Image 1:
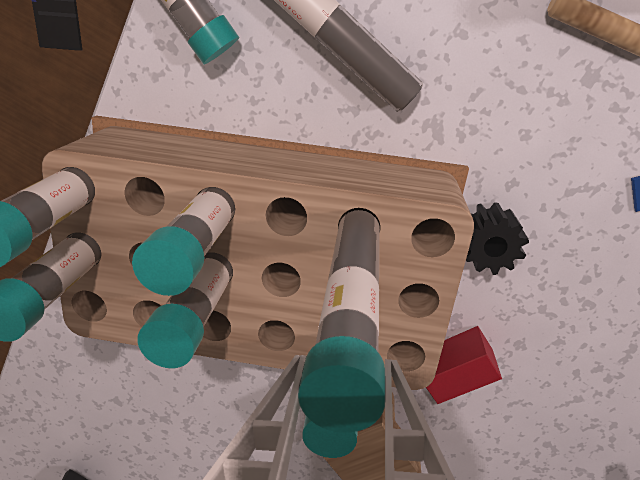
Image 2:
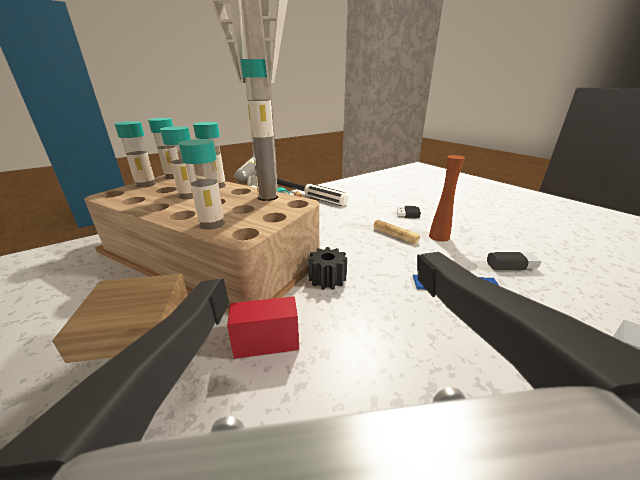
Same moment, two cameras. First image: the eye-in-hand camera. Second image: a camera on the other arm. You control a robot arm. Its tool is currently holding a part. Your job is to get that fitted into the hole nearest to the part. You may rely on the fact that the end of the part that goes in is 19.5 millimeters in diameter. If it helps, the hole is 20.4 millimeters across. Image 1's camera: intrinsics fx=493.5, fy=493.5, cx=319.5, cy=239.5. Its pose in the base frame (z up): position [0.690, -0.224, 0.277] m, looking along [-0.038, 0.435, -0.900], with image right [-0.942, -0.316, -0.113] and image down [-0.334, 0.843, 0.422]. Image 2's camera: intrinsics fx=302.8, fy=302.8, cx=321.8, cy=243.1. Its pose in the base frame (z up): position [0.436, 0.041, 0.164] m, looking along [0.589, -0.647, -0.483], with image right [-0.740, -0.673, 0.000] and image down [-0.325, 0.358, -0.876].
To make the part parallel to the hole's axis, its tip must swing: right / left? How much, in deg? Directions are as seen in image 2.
0 degrees
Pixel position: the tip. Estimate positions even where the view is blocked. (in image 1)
[359, 228]
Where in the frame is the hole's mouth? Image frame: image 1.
[359, 227]
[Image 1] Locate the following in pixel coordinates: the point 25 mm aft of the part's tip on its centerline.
[356, 251]
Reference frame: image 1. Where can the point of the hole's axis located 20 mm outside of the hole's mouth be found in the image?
[357, 245]
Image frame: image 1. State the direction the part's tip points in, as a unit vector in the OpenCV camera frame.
[0.11, -0.42, 0.90]
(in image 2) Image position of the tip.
[267, 196]
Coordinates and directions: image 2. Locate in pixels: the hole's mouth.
[267, 197]
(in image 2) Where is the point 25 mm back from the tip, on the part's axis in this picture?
[265, 171]
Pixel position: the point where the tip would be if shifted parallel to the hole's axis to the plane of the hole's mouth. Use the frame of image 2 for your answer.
[267, 197]
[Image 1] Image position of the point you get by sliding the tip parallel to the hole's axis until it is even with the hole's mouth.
[359, 227]
